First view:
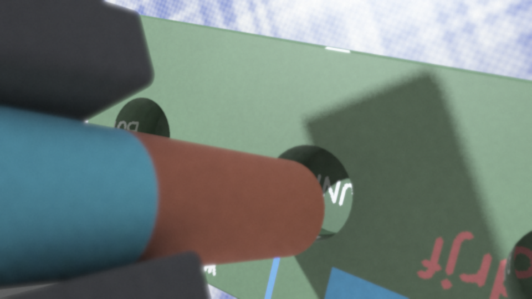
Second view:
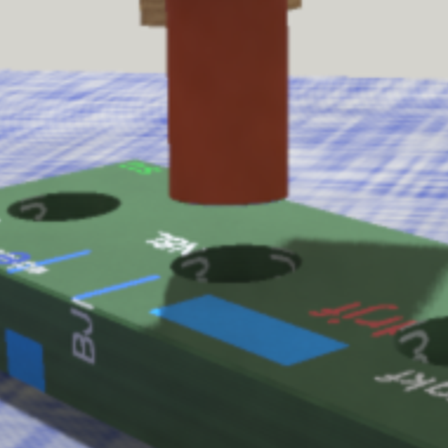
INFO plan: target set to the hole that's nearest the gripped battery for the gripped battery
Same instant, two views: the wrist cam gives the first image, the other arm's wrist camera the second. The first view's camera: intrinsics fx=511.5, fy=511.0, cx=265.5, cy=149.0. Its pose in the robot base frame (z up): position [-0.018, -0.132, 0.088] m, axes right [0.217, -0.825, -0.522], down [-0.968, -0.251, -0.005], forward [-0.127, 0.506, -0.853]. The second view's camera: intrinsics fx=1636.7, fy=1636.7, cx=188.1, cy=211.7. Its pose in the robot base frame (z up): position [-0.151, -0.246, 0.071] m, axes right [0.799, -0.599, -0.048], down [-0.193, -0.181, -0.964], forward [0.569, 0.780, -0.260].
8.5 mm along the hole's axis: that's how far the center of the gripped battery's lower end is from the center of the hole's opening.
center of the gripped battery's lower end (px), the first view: [283, 208]
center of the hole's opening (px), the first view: [306, 193]
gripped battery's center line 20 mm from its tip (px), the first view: [191, 204]
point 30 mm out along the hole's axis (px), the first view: [185, 212]
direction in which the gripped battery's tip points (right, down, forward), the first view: [0.56, 0.11, 0.82]
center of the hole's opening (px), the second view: [236, 263]
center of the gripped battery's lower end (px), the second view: [229, 198]
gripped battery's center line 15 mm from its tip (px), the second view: [227, 72]
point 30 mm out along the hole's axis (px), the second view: [225, 16]
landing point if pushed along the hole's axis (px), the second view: [232, 267]
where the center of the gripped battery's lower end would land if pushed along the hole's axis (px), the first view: [309, 203]

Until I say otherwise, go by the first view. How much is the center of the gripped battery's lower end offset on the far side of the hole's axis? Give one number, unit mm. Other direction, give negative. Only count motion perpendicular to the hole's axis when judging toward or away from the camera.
-0.2

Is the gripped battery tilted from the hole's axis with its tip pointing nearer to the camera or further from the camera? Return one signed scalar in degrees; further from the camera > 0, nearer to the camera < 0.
-1

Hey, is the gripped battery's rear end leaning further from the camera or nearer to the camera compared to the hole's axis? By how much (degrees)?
1° further

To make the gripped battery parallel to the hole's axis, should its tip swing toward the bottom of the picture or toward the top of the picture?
up

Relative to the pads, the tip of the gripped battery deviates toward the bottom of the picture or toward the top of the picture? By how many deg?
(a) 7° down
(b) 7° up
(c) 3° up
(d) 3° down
a
